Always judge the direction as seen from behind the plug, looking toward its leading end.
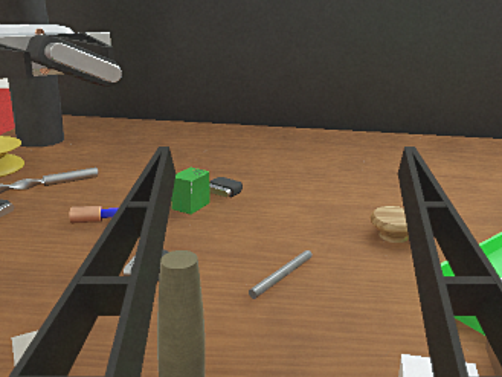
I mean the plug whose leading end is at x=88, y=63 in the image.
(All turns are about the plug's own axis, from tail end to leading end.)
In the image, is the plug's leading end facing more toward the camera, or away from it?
toward
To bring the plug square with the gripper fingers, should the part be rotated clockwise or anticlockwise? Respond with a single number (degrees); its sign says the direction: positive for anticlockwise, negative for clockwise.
-25
